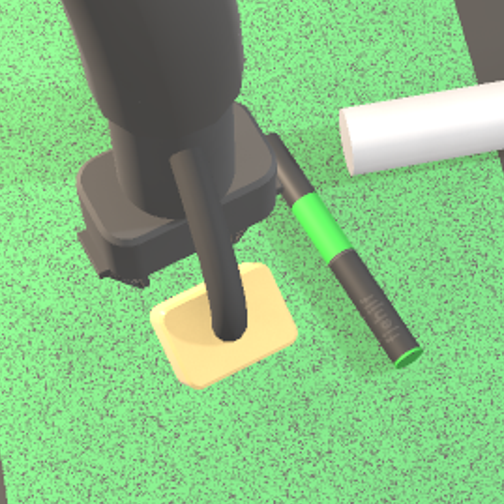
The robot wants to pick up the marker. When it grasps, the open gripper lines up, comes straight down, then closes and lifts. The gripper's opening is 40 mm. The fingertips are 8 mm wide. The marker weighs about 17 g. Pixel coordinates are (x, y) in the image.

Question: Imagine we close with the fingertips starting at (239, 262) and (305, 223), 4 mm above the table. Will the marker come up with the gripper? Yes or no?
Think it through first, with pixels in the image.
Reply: Way in: a finger hits the marker at (317, 215).
Answer: No
